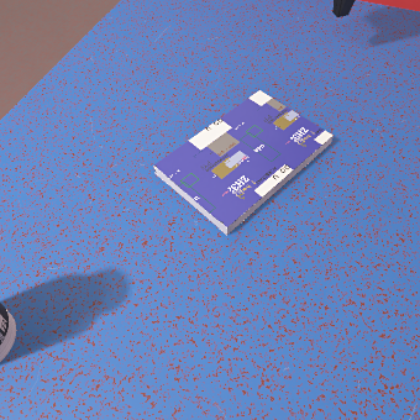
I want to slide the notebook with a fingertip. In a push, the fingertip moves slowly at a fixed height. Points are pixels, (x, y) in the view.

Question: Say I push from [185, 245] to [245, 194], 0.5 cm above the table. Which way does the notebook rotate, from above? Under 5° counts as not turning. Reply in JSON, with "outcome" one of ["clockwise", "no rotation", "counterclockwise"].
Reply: {"outcome": "counterclockwise"}
